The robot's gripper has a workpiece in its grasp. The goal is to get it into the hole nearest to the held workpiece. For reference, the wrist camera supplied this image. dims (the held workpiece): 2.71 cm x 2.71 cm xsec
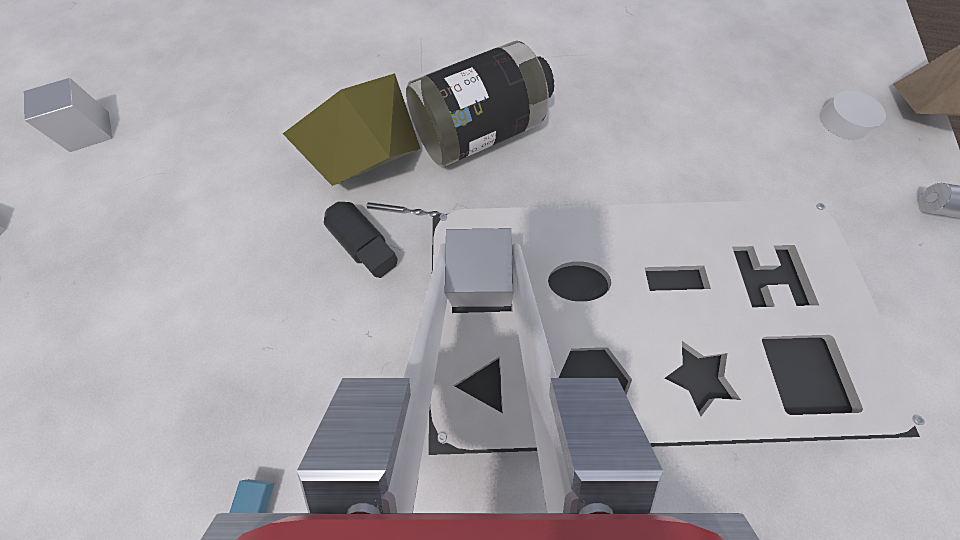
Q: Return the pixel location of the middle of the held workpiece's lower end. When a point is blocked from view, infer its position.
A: (481, 278)

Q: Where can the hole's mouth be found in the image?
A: (481, 284)

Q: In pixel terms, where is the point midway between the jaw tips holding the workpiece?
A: (479, 265)

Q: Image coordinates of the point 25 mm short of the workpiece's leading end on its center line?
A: (479, 262)

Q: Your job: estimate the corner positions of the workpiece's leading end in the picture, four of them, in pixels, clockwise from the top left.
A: (453, 251), (509, 250), (510, 306), (452, 306)

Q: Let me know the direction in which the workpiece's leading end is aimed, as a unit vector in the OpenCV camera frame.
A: [0.04, 0.28, 0.96]

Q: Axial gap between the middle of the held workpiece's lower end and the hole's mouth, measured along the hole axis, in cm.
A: 2.15 cm

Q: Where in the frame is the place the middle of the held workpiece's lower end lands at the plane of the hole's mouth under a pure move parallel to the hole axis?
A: (481, 294)

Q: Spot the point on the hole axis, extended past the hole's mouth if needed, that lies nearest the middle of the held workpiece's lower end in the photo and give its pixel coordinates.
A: (481, 267)

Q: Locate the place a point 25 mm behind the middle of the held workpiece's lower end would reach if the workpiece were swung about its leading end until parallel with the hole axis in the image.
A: (481, 255)

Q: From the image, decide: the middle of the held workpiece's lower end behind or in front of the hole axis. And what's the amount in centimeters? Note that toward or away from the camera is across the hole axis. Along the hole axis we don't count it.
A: In front, 0.57 cm

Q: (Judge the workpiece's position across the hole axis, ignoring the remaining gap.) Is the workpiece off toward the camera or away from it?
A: toward

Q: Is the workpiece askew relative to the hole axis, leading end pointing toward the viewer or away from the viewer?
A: Away

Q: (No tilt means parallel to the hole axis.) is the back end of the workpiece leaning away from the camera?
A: no

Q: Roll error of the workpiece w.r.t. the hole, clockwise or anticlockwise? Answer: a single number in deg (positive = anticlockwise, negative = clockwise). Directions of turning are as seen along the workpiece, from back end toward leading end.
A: -2

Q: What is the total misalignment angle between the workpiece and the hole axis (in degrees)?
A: 8 deg
